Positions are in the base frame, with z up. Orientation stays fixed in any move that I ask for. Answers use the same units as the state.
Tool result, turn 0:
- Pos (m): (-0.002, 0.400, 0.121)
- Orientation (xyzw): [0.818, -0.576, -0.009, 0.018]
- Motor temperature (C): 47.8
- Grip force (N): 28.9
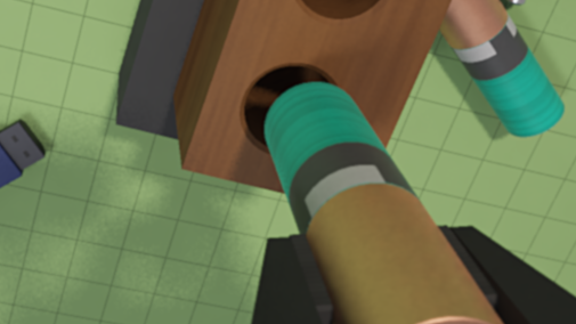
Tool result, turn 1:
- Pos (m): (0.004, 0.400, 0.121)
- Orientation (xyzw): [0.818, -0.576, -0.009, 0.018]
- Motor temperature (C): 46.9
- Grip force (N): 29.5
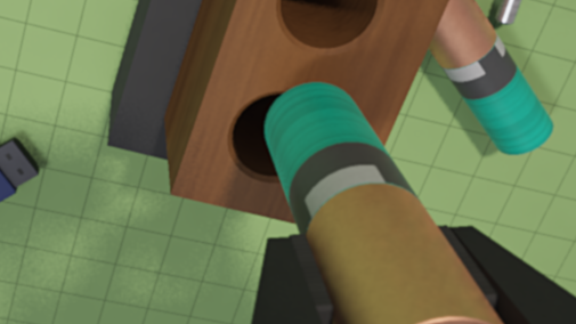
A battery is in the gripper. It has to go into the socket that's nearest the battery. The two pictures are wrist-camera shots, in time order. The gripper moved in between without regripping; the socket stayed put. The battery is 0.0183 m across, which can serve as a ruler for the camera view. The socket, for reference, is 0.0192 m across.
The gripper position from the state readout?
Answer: (0.004, 0.400, 0.121)

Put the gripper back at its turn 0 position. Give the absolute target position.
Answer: (-0.002, 0.400, 0.121)

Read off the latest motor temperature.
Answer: 46.9 C
